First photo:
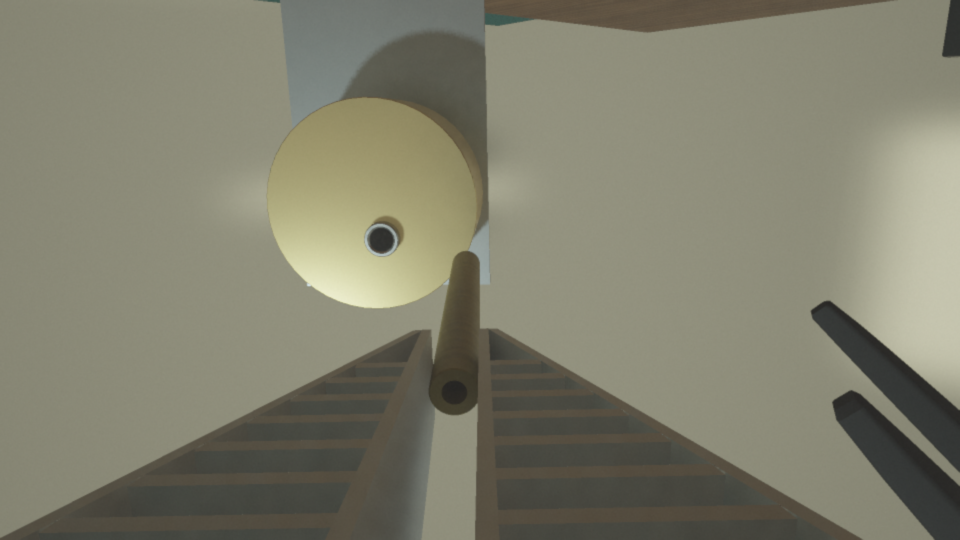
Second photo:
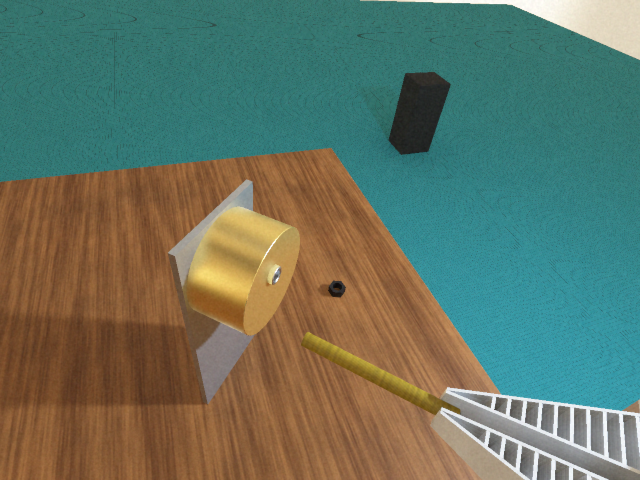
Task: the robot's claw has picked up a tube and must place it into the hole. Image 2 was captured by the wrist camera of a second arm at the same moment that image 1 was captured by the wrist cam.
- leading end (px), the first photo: [466, 264]
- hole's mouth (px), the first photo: [380, 240]
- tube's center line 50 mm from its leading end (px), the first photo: [460, 321]
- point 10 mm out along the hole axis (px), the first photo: [374, 246]
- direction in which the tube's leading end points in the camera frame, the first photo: [0.00, -0.24, 0.97]
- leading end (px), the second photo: [304, 338]
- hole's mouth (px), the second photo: [277, 275]
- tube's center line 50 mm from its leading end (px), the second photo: [392, 384]
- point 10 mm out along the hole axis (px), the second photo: [291, 282]
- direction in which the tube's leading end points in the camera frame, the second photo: [-0.89, -0.38, 0.26]
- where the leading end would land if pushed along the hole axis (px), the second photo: [249, 313]
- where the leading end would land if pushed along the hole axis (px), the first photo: [473, 240]
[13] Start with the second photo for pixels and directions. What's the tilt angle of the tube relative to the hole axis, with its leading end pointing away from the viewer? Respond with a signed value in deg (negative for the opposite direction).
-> 2
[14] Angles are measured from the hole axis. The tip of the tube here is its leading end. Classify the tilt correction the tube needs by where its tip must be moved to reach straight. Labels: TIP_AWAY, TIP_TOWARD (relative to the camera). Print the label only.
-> TIP_TOWARD
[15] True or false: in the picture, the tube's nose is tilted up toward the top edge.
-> True
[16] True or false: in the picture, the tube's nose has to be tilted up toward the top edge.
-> False
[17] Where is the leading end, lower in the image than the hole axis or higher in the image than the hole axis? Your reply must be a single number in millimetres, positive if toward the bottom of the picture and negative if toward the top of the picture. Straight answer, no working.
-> 26
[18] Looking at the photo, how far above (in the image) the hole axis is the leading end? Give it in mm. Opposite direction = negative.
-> -26
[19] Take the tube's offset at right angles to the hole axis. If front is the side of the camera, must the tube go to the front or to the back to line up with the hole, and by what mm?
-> To the back, 18 mm.
